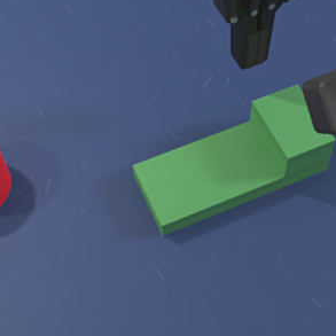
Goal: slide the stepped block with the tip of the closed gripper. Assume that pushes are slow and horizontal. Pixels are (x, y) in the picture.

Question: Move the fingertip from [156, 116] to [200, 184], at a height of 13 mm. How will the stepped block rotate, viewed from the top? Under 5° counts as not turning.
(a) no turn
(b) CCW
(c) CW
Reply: b
